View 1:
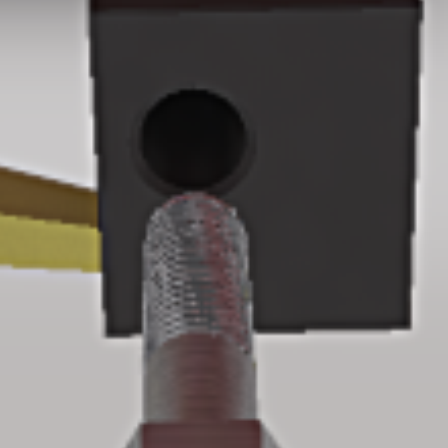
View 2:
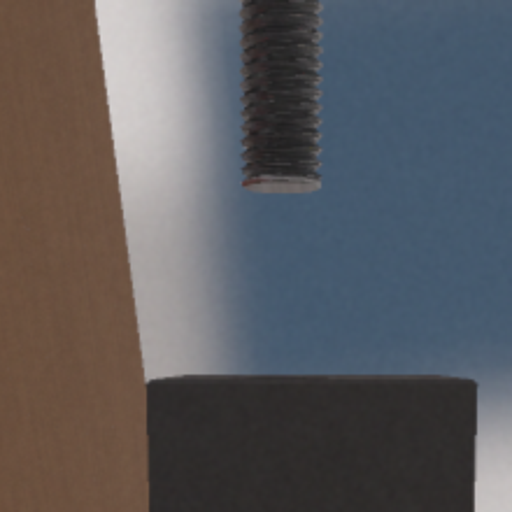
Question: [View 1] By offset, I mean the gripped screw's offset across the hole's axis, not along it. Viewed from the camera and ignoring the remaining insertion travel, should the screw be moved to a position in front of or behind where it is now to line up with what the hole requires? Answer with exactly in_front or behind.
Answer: in_front

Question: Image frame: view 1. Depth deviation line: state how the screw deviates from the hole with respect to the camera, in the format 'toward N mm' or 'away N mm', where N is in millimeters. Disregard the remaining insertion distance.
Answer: away 0.6 mm
